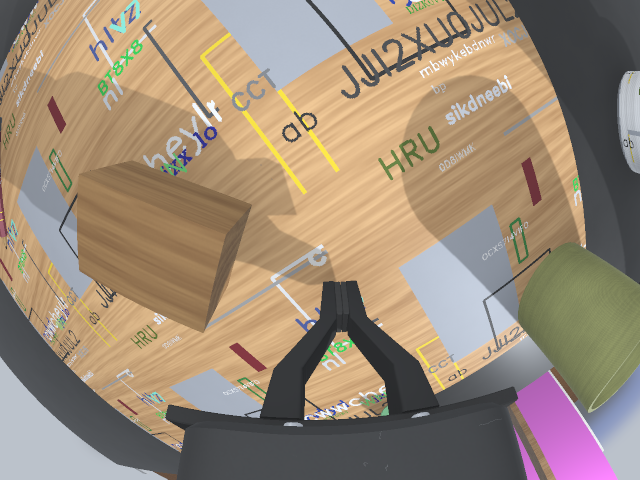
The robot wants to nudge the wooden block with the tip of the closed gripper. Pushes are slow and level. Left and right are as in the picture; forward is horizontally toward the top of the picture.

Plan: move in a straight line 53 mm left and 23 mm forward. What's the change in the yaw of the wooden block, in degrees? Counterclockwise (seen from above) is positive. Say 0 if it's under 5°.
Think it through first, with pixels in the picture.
The push goes from [339, 291] to [221, 247].
In the picture, it goes mostly left.
The center of mass is at [158, 238]. Projected to the push's height, it's at [168, 230].
The push's line passes through the center of mass.
Pushing left, through the center of mass, slides it with almost no turn.
Answer: 0

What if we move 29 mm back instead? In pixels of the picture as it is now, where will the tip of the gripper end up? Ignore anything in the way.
[337, 336]
